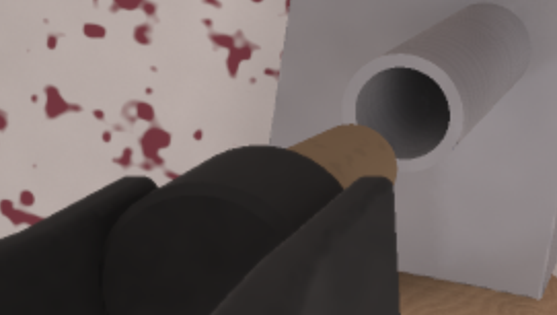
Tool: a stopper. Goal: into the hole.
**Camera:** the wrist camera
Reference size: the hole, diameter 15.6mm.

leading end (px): (353, 166)
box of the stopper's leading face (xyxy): [308, 124, 397, 209]
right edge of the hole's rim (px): (449, 113)
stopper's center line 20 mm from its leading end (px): (288, 219)
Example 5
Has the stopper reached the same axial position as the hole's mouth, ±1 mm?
no
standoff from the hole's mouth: 28.9 mm
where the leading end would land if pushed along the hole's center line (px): (418, 112)
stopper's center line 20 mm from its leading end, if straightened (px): (288, 219)
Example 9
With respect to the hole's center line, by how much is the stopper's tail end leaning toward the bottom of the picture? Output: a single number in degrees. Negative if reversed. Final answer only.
0
